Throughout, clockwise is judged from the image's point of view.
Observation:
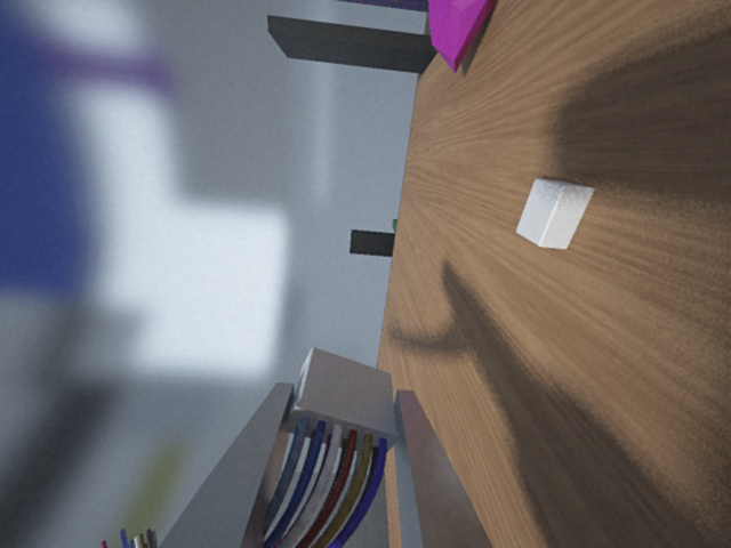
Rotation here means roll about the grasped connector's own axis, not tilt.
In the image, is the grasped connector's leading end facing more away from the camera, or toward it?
away
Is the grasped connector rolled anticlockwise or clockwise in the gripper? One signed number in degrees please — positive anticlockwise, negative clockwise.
-20
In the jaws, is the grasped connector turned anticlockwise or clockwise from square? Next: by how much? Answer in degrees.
clockwise, 20°
